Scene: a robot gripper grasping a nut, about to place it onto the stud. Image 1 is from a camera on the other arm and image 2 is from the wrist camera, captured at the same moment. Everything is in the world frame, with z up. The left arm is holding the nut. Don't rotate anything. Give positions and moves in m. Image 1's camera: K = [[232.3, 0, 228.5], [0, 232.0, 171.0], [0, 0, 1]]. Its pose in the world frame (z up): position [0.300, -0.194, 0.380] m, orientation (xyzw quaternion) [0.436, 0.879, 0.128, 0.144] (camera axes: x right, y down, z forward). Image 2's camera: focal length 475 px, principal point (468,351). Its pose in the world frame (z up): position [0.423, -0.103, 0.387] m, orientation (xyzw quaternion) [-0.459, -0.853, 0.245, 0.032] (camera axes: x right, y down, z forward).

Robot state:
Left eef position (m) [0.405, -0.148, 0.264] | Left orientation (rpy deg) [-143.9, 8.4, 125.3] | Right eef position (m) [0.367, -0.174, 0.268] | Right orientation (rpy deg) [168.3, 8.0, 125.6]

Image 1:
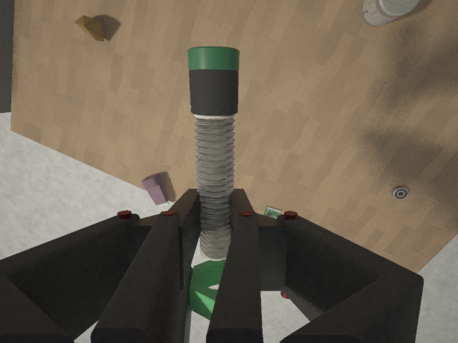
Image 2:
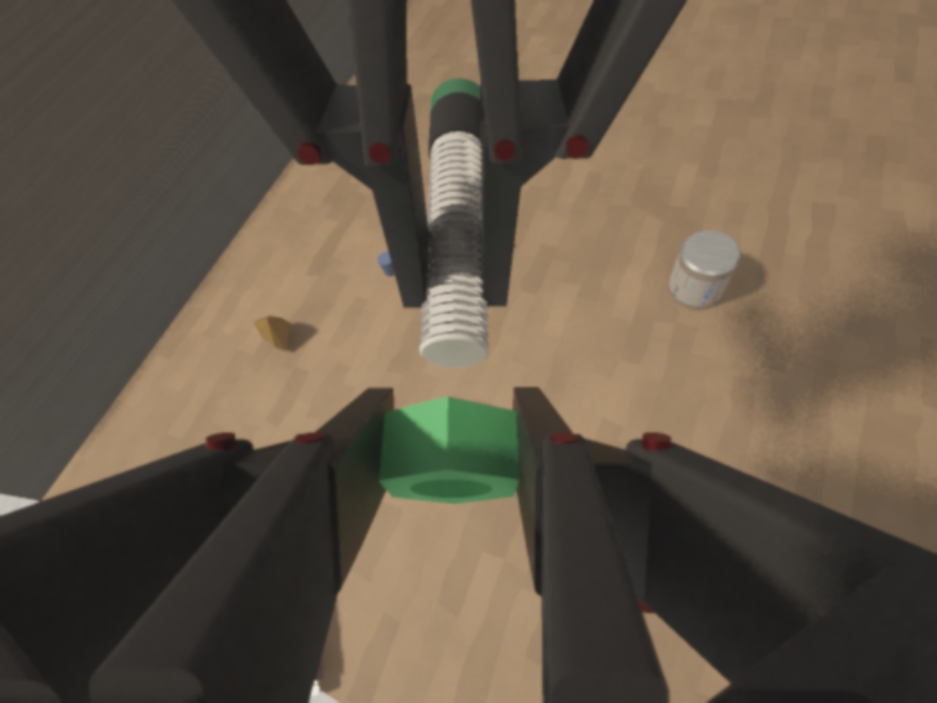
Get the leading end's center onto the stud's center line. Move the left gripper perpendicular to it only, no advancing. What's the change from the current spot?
[0.000, 0.000, 0.000]

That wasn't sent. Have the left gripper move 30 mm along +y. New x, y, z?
[0.405, -0.118, 0.264]
